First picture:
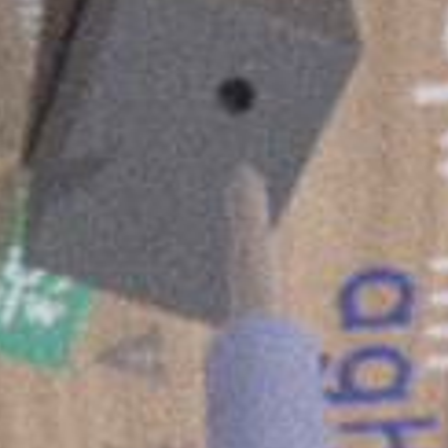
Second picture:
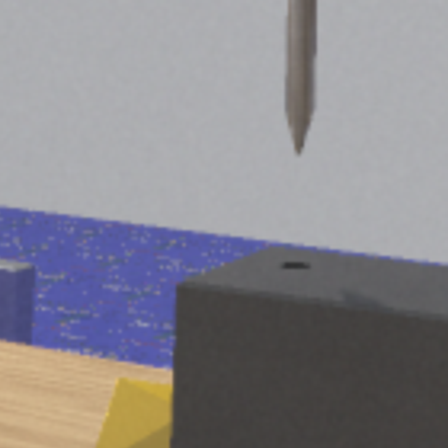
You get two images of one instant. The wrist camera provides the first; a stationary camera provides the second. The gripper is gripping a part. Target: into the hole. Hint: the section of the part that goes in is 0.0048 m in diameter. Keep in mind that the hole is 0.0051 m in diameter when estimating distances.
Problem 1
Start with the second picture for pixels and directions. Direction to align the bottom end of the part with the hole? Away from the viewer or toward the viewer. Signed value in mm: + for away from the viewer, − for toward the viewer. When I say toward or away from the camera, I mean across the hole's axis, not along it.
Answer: -0.1
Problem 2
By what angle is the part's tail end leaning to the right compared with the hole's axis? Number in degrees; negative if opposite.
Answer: 0
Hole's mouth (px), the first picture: (235, 96)
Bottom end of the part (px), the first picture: (241, 161)
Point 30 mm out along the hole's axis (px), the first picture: (244, 215)
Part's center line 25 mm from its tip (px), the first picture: (251, 272)
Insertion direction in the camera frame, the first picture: [0.01, -0.69, 0.72]
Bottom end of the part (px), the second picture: (298, 155)
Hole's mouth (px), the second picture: (295, 265)
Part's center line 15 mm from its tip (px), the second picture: (300, 60)
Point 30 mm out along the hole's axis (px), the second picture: (301, 76)
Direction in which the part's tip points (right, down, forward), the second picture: [-0.02, 1.00, -0.05]
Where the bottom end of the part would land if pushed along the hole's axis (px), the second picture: (294, 265)
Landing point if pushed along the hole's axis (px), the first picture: (236, 95)
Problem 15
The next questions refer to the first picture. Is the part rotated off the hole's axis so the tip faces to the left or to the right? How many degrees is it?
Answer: 0 degrees
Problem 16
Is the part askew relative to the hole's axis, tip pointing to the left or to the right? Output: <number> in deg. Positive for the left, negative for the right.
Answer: 0
